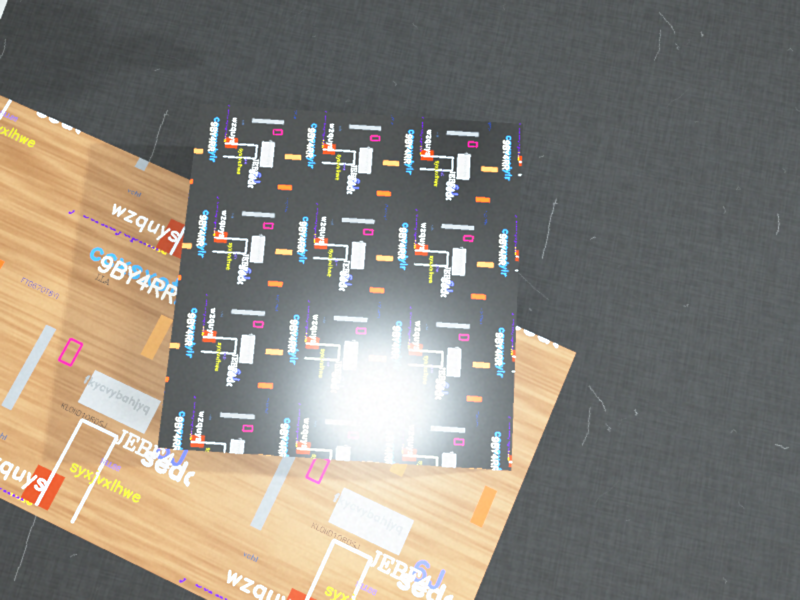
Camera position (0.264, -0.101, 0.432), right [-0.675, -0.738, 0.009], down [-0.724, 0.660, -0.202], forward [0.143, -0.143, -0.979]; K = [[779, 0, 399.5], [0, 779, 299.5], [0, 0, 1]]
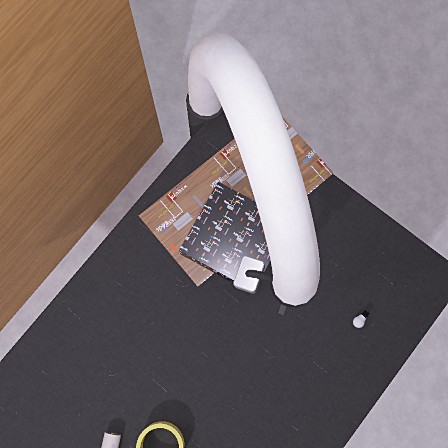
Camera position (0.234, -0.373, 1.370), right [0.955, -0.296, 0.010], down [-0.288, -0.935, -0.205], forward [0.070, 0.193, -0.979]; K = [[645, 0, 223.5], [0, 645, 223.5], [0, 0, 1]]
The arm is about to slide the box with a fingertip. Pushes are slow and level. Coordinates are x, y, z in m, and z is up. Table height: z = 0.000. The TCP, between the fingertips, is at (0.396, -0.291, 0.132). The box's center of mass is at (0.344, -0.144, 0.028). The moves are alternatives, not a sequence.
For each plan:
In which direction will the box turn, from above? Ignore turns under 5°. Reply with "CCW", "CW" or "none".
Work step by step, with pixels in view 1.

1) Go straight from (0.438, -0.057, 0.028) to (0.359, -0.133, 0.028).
Center of mass: (351, 291)
Path: (111, 270) to (316, 283)
Looking along the push, its line passes 0.003 m left of the center of mass.
That leaves almost no lever to turn it.
Answer: none

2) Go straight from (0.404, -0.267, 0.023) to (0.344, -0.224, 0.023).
Center of mass: (351, 291)
Path: (442, 74) to (460, 197)
Looking along the push, its line passes 0.066 m left of the center of mass.
Pushing on the left turns it clockwise.
Answer: CW

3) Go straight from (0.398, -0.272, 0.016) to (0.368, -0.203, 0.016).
Center of mass: (351, 291)
Path: (455, 82) to (402, 194)
Looking along the push, its line passes 0.001 m left of the center of mass.
That leaves almost no lever to turn it.
Answer: none
